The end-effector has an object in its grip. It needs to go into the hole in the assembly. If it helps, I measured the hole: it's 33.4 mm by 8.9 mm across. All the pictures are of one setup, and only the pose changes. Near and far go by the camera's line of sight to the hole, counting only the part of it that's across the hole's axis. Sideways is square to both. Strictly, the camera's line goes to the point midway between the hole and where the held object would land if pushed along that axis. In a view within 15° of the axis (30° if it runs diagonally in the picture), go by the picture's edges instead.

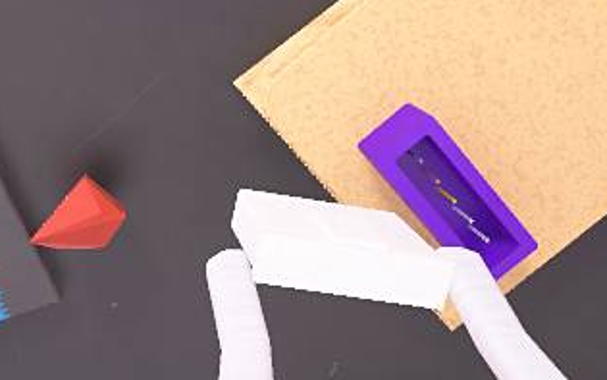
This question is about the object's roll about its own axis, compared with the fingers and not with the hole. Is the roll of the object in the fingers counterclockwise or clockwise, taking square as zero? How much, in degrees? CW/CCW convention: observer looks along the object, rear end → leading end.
clockwise, 10°

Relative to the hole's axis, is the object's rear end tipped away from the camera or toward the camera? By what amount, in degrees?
0°

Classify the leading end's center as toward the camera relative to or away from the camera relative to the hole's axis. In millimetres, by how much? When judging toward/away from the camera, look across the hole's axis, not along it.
toward, 21.4 mm
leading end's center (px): x=313, y=220
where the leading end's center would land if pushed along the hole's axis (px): x=309, y=215

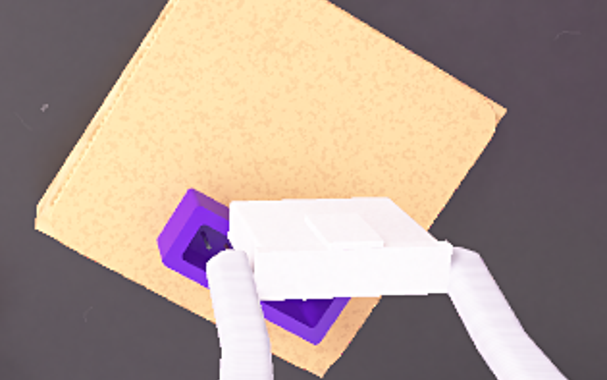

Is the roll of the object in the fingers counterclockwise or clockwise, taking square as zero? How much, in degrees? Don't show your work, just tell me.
0°

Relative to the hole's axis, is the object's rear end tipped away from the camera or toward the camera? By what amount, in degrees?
away, 2°

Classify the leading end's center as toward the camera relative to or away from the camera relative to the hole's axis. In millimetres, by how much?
toward, 6.5 mm
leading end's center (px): x=309, y=218
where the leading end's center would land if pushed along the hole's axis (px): x=306, y=214

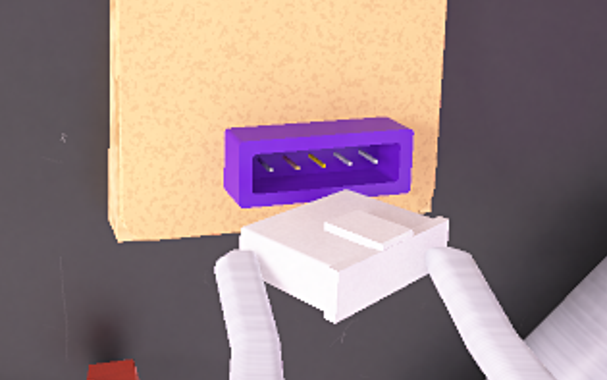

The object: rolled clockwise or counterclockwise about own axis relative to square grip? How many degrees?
0°

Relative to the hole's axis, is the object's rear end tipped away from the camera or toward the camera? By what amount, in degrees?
away, 21°

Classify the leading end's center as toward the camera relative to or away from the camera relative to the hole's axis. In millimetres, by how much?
toward, 3.5 mm
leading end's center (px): x=295, y=226
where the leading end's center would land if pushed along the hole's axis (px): x=274, y=205

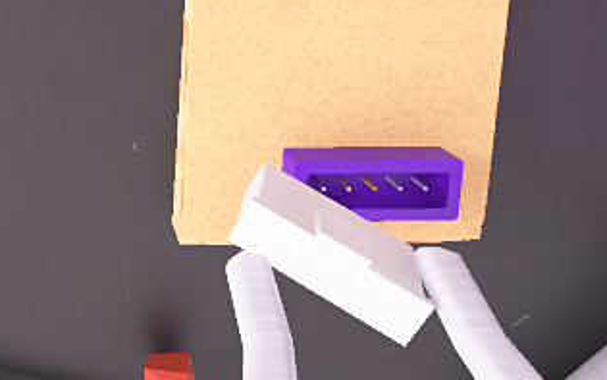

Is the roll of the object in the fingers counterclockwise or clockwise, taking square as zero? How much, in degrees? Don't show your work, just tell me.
clockwise, 26°

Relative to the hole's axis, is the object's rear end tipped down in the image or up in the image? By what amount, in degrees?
down, 1°

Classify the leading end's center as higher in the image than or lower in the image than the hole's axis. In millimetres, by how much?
higher, 2.5 mm
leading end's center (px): x=327, y=219
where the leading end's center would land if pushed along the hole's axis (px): x=296, y=182

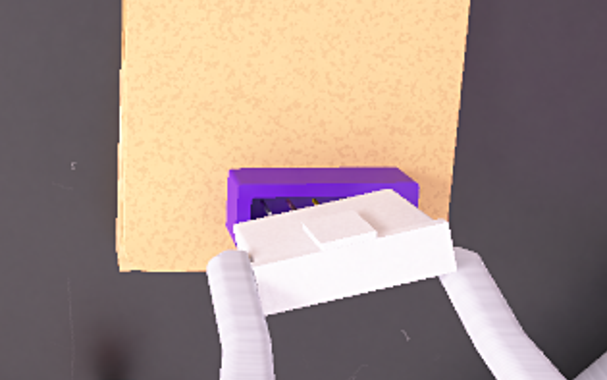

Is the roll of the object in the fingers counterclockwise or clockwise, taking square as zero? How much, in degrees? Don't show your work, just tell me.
counterclockwise, 13°

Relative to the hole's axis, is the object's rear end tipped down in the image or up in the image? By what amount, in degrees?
up, 5°

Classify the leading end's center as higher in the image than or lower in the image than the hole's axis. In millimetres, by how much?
higher, 1.7 mm
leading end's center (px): x=316, y=225
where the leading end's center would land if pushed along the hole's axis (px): x=303, y=209

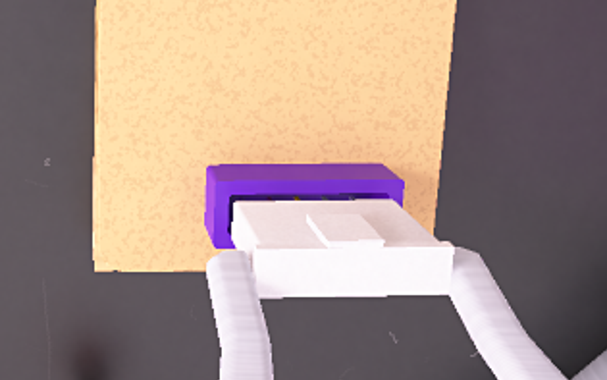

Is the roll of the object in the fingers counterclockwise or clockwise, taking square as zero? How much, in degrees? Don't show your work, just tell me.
0°

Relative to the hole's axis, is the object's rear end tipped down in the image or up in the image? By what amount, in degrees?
0°

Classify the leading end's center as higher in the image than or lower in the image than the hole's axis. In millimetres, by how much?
0.0 mm
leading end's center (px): x=313, y=219
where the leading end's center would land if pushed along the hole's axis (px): x=308, y=214

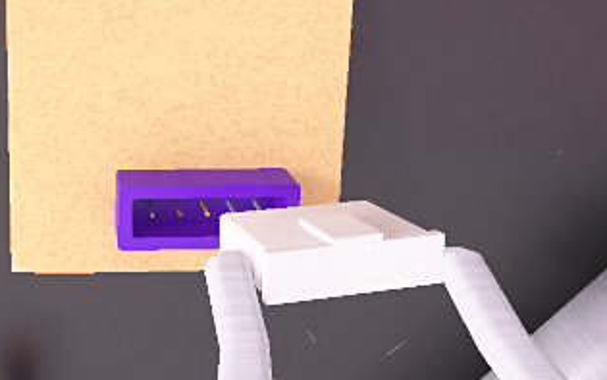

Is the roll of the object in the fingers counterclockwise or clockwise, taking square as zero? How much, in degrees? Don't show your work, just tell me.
counterclockwise, 1°
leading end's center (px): x=295, y=226
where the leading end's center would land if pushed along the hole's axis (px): x=280, y=206

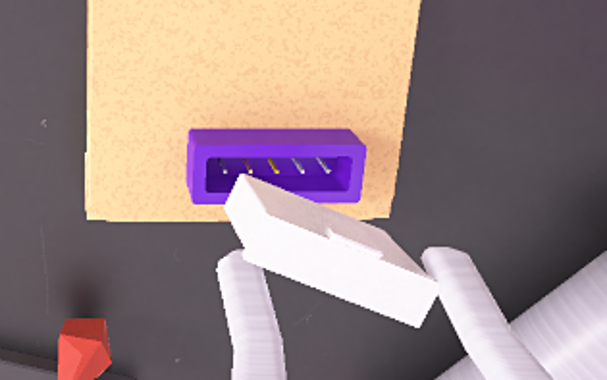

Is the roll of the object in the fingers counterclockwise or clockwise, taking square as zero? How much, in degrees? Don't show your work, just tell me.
clockwise, 23°

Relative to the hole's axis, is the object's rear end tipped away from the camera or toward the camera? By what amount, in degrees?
toward, 5°

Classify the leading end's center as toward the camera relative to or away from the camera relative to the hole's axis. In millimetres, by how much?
away, 0.1 mm
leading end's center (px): x=304, y=219
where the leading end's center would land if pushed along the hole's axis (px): x=278, y=175
